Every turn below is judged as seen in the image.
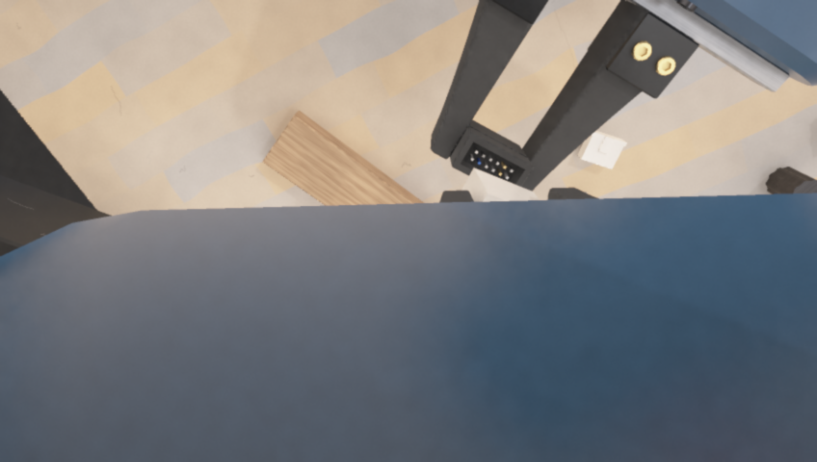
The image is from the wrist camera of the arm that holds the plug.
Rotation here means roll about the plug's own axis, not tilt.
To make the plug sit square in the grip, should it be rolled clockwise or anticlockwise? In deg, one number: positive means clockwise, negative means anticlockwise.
-27
